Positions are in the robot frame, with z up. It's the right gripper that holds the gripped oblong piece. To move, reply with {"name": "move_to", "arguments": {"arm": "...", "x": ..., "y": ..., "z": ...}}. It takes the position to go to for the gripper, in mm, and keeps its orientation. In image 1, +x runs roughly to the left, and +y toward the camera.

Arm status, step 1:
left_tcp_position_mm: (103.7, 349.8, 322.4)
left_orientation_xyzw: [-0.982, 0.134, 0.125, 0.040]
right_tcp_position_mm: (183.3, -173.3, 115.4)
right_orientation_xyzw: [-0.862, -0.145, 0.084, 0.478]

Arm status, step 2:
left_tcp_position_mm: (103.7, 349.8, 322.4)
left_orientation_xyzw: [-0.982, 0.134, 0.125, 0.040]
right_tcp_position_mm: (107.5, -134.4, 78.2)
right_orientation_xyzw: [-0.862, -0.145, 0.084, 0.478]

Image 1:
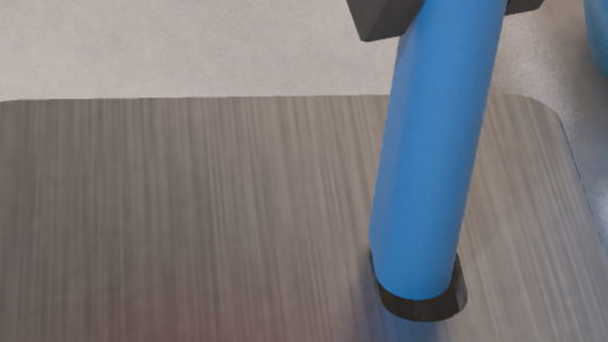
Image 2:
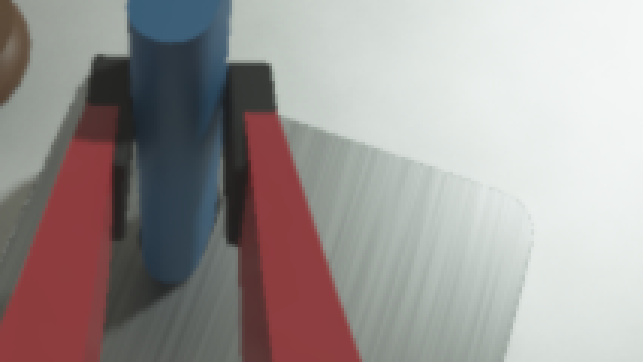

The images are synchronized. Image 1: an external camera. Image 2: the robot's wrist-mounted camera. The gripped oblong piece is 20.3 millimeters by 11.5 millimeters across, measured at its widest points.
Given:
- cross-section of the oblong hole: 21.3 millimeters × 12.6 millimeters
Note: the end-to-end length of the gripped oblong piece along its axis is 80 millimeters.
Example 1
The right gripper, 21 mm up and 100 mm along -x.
{"name": "move_to", "arguments": {"arm": "right", "x": 7.5, "y": -134.4, "z": 99.2}}
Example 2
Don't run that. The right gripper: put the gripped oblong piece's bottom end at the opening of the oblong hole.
{"name": "move_to", "arguments": {"arm": "right", "x": 106.4, "y": -130.6, "z": 77.2}}
